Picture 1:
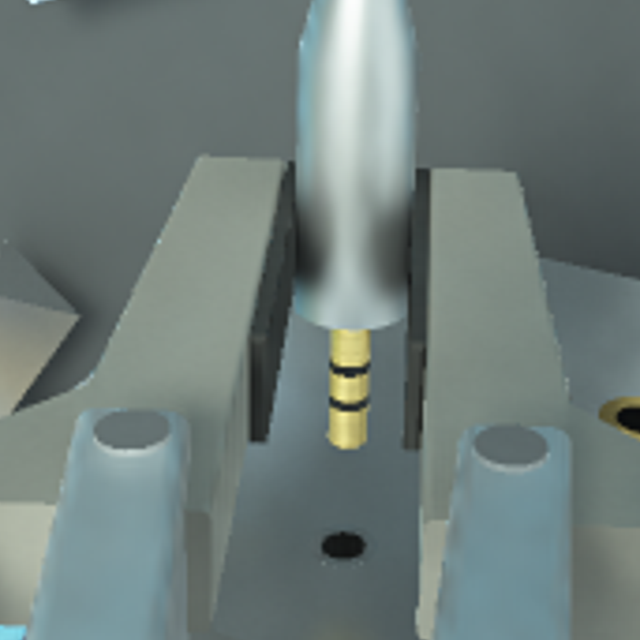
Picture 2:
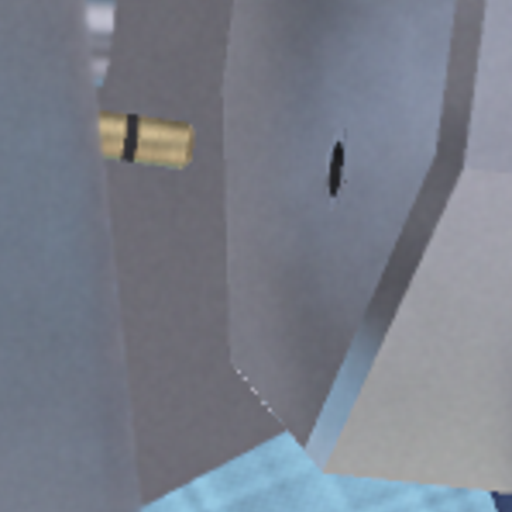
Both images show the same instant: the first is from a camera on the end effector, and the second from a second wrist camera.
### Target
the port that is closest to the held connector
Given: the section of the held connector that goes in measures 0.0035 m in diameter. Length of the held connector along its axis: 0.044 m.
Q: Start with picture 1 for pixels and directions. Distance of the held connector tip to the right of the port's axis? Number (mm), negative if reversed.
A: 0.0

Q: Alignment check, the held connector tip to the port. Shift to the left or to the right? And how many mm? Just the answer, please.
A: 0.0 mm

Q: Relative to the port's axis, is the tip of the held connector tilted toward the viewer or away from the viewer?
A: Toward

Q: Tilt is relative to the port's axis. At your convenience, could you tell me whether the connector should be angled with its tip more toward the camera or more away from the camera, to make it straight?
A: Away
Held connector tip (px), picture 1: [347, 442]
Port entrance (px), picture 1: [343, 545]
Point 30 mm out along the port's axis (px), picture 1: [353, 259]
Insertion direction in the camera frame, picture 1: [-0.07, 0.90, 0.42]
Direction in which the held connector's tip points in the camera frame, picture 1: [-0.06, 0.92, 0.39]
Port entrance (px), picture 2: [336, 168]
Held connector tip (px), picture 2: [191, 146]
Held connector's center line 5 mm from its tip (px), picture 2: [125, 137]
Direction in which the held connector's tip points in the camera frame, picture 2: [0.99, 0.13, 0.05]
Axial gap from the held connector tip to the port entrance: 10.9 mm
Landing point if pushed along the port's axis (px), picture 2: [334, 163]
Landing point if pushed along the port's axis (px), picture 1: [343, 540]
